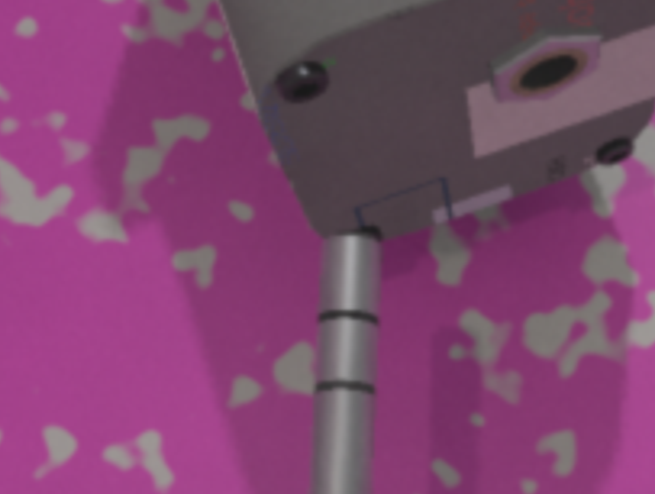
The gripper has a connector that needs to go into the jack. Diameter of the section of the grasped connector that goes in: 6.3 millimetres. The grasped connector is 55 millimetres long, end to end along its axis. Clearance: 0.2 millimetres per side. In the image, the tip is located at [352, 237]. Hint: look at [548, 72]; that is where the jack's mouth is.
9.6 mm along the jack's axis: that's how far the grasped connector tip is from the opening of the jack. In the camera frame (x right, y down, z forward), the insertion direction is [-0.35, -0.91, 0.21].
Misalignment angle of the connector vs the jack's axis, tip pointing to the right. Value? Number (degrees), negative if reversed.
21

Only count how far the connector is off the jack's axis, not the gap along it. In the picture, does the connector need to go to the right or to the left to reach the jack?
It needs to go to the right.

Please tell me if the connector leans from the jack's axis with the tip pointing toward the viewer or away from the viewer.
away

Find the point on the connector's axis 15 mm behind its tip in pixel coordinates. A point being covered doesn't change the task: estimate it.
[346, 373]

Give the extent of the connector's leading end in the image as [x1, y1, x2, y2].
[331, 230, 373, 245]

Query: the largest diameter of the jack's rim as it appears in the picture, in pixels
62

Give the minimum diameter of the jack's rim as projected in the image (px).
27

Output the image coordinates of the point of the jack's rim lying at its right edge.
[577, 61]

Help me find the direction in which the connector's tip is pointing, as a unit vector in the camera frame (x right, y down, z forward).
[0.01, -0.97, 0.24]

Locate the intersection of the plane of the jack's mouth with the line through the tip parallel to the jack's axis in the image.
[324, 159]
